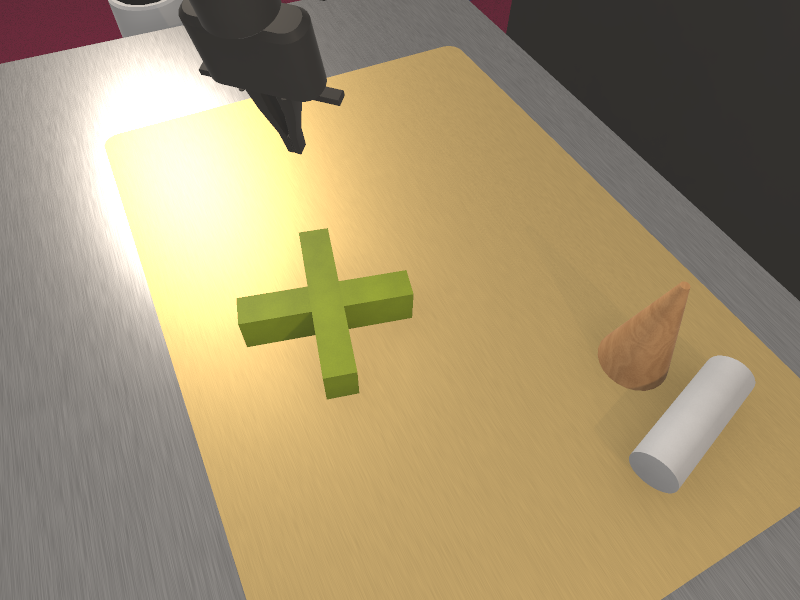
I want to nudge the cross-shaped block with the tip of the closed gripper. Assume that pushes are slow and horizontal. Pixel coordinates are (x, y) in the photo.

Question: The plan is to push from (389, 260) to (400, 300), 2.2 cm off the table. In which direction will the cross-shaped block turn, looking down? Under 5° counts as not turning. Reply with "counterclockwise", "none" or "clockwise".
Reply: clockwise
